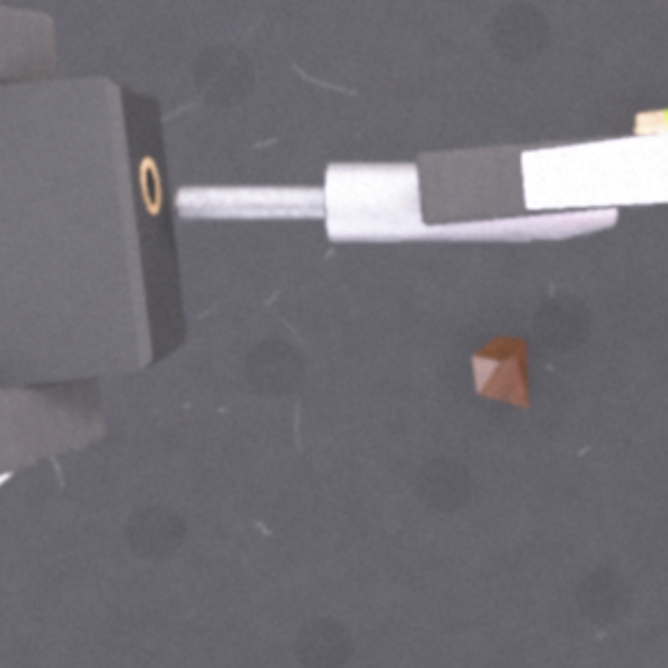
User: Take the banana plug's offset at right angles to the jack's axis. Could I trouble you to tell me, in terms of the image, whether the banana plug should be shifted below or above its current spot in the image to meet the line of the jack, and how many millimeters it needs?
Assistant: Above, 2 mm
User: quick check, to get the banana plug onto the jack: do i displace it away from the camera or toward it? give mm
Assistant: toward the camera, 3 mm
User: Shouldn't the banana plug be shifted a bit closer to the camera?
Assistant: Yes
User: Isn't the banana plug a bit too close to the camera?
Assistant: No
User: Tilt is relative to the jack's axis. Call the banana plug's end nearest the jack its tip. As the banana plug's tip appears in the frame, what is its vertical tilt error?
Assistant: Tip tilted up
